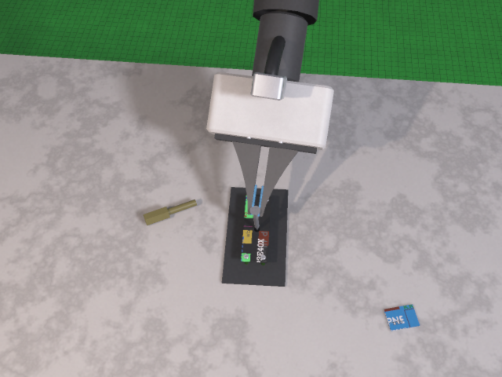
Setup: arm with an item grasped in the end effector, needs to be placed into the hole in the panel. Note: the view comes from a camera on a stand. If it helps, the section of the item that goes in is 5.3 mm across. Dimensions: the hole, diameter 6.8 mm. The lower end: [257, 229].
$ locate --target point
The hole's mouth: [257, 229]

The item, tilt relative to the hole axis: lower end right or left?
right
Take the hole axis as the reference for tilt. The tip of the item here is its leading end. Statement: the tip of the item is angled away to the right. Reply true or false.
true
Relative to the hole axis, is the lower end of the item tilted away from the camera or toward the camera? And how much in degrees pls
1° toward
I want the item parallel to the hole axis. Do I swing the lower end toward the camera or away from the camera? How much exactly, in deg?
1° away
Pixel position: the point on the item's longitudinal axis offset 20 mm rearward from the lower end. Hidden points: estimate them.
[256, 220]
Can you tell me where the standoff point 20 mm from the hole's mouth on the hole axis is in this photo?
[256, 220]
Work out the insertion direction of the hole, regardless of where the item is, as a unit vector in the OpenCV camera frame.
[0.01, 0.55, 0.83]
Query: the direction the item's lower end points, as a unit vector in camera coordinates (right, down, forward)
[0.06, 0.56, 0.83]
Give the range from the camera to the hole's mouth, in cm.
65.1 cm
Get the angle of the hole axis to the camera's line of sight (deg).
29
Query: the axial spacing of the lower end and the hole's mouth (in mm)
0.2
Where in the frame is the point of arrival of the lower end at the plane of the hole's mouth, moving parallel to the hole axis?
[257, 229]
